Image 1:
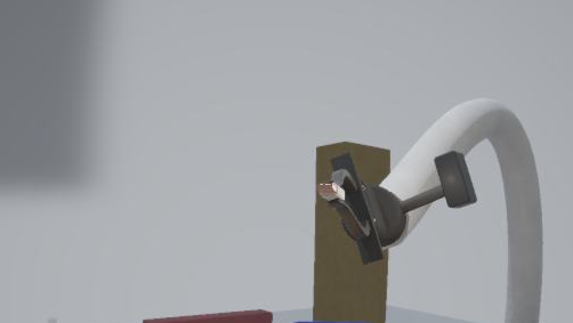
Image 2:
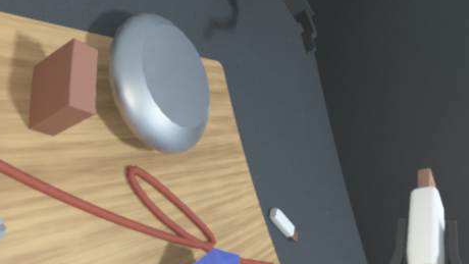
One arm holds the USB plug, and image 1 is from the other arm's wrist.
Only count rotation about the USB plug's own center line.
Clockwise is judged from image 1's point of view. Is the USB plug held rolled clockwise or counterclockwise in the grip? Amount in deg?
15 degrees clockwise

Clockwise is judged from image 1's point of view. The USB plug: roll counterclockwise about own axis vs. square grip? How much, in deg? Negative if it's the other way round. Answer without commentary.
-15

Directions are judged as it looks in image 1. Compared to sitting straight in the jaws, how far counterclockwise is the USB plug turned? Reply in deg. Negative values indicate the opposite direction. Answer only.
-15
